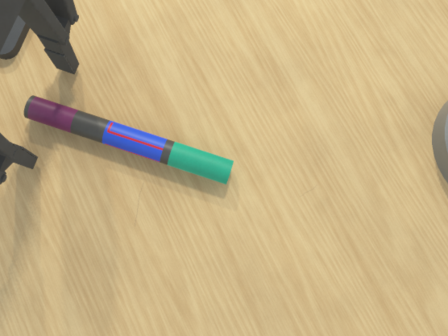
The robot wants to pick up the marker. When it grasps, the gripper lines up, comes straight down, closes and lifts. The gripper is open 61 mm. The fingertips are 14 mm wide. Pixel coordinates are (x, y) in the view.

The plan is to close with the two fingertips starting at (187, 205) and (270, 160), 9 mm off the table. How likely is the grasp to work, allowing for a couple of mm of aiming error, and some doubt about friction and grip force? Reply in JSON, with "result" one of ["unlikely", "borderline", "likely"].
{"result": "unlikely"}
